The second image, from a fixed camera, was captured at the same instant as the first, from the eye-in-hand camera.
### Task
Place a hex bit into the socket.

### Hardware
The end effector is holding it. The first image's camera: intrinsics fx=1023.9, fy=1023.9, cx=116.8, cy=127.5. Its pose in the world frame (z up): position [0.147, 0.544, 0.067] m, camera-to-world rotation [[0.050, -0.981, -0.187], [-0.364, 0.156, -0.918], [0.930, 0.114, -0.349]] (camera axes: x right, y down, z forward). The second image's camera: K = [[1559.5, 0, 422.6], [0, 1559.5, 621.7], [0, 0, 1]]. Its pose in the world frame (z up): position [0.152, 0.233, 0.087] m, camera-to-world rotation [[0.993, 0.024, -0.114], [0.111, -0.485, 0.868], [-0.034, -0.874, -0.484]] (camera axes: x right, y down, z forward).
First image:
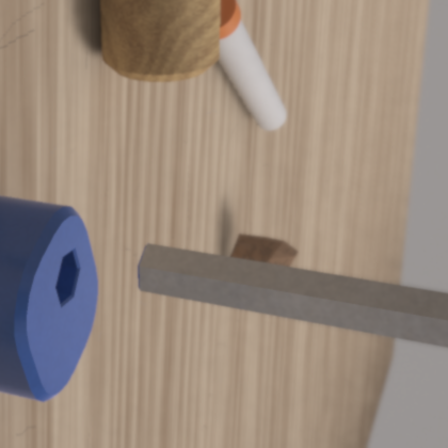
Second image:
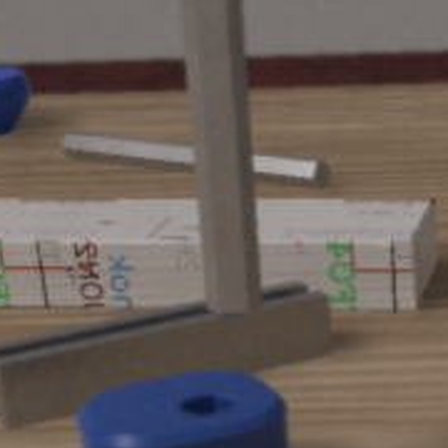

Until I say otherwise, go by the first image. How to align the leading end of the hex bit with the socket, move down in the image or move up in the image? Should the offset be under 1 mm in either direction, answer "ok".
Down

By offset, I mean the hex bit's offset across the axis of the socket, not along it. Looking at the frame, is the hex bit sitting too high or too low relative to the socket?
Too high

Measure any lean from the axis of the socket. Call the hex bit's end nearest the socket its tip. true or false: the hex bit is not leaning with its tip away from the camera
false

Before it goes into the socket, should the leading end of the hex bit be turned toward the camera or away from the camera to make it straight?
toward

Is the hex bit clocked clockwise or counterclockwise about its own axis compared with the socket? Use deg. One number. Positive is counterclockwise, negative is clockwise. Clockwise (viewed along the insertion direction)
-20

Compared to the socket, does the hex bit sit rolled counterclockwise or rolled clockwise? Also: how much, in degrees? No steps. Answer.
Clockwise, 20°

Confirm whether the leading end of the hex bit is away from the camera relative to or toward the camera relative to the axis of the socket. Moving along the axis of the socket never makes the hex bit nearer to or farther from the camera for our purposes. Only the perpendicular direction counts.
Toward

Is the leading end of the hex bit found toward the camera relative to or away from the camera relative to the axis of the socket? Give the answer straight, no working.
Toward
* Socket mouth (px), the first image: x=68, y=277
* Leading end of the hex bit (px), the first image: x=145, y=267
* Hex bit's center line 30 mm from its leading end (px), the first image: x=378, y=307
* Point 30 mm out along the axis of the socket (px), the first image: x=283, y=316
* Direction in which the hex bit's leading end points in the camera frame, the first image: [-0.92, -0.11, 0.38]
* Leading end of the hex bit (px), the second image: x=235, y=309
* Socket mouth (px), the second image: x=208, y=403
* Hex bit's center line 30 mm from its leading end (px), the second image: x=215, y=61
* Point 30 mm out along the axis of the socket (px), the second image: x=183, y=169
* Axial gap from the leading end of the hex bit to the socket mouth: 12 mm
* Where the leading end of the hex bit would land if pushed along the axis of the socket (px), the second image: x=243, y=397
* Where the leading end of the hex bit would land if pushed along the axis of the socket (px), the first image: x=62, y=252

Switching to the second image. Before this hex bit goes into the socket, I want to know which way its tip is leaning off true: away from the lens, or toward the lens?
Toward the lens
